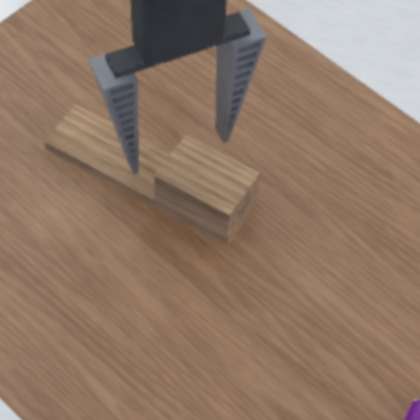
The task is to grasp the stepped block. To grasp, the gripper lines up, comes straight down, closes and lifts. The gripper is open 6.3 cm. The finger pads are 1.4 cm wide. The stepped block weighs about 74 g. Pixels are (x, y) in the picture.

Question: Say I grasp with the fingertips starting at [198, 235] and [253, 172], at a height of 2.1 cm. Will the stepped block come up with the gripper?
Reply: Yes.
